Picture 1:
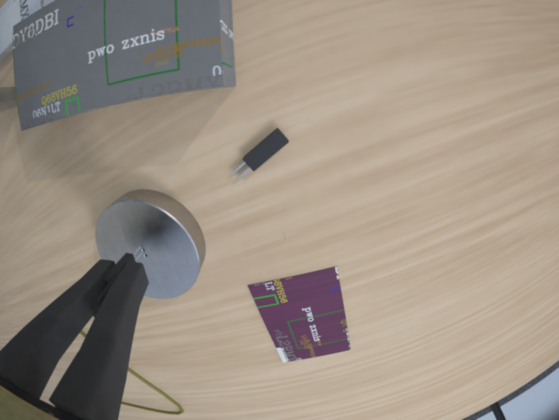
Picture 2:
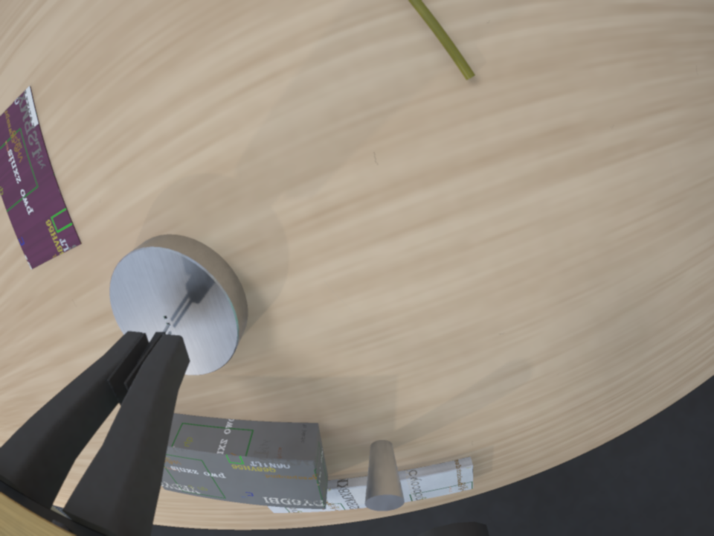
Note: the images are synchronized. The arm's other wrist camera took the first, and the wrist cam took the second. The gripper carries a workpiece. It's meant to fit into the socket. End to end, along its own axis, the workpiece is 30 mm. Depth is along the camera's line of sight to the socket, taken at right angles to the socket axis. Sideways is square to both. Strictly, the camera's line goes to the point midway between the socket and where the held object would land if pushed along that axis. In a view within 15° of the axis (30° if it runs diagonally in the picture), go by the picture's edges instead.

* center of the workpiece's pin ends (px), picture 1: (140, 249)
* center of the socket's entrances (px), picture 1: (144, 253)
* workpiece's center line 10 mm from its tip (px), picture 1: (130, 260)
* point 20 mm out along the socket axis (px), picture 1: (128, 275)
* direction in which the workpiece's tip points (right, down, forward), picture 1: [0.16, -0.46, 0.87]
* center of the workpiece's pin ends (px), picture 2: (169, 328)
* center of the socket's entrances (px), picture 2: (166, 321)
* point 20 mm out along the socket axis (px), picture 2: (145, 349)
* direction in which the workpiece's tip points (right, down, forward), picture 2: [-0.15, -0.37, 0.92]
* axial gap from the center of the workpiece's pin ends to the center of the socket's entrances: 1.3 mm
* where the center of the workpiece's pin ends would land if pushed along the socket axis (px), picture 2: (170, 327)
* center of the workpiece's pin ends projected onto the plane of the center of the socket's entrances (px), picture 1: (141, 248)
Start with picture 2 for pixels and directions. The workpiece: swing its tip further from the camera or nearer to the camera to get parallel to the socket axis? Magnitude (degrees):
Can't tell exactly from this view: probably between 20.0 deg nearer and 12.0 deg further. I'd look again from closer, or from another side.
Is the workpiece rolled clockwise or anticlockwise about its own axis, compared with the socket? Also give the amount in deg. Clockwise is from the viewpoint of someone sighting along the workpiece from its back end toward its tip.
Can't tell exactly from this view: somewhere between 34.0 deg clockwise and 2.0 deg clockwise. I'd look again from closer, or from another side.
